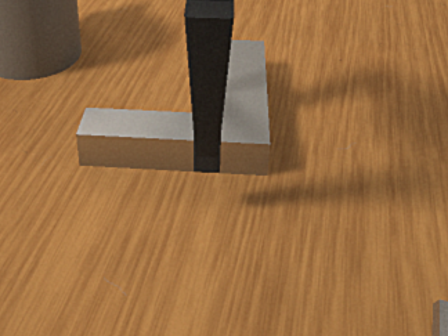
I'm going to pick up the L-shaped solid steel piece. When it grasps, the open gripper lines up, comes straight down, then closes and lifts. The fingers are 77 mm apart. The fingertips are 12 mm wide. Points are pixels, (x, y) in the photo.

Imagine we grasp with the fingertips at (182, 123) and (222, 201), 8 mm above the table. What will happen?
It swings in the fingers, since they grip too far from its center of mass.
